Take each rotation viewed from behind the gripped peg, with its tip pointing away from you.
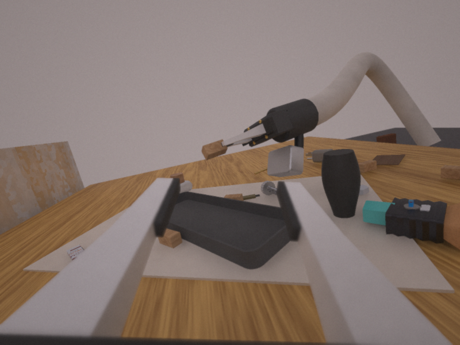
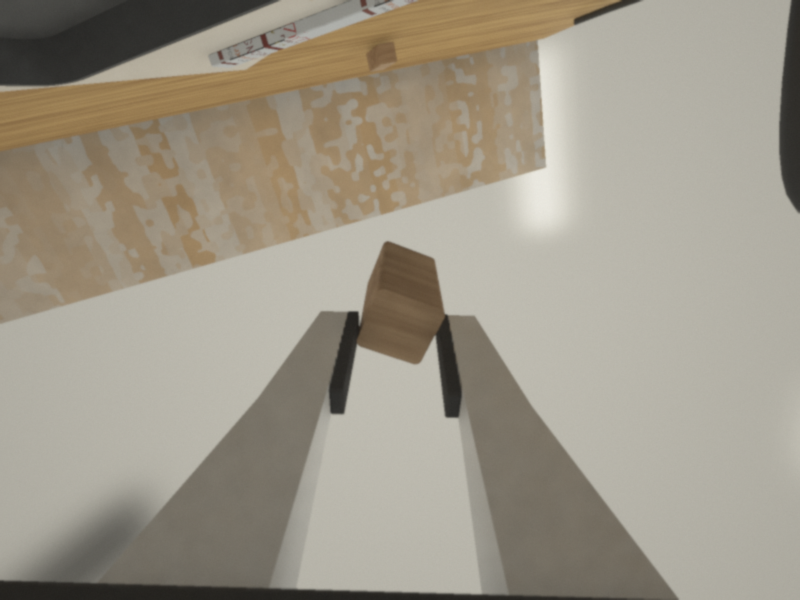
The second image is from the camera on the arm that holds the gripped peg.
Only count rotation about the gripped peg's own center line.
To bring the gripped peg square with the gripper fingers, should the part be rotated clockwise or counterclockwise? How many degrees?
counterclockwise, 20°
